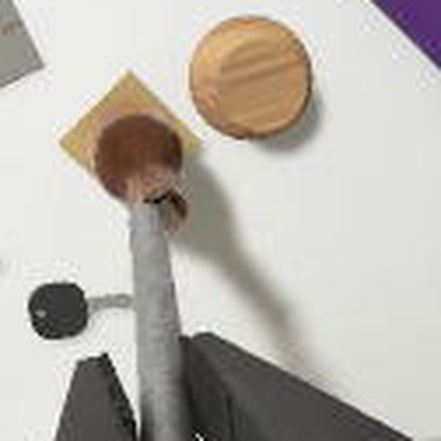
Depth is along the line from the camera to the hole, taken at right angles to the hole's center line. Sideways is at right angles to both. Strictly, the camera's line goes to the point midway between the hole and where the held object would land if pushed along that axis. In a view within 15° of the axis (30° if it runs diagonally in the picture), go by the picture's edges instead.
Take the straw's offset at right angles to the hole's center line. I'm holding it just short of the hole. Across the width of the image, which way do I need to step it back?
To the right.

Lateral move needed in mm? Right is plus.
5.9 mm

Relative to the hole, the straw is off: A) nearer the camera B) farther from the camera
A

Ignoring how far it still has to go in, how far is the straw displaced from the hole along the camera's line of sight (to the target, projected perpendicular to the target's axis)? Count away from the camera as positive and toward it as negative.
-4.4 mm

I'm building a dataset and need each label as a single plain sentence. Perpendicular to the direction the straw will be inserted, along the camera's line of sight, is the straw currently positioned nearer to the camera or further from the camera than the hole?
It is positioned nearer to the camera.

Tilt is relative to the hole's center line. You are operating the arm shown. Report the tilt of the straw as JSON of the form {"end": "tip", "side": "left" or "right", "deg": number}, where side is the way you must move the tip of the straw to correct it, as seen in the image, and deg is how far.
{"end": "tip", "side": "left", "deg": 4.8}
